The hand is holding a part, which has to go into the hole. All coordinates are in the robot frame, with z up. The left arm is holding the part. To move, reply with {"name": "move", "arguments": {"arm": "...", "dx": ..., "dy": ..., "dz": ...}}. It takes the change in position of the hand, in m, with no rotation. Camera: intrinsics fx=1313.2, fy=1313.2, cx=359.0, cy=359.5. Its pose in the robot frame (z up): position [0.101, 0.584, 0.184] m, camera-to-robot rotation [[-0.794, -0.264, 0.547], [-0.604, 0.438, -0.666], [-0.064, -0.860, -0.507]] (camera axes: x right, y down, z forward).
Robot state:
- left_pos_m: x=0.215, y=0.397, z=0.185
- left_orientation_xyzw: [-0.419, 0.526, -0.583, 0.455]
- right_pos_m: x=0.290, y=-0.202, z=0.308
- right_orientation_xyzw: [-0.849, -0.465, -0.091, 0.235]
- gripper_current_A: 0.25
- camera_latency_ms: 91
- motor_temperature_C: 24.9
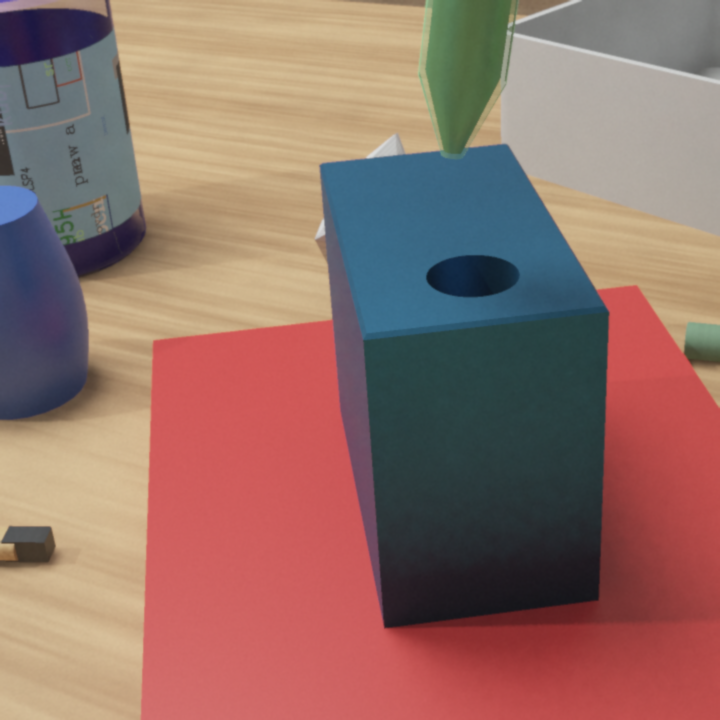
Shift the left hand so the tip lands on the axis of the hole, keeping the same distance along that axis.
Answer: {"name": "move", "arguments": {"arm": "left", "dx": -0.003, "dy": -0.001, "dz": 0.000}}
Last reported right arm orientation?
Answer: [-0.849, -0.465, -0.091, 0.235]
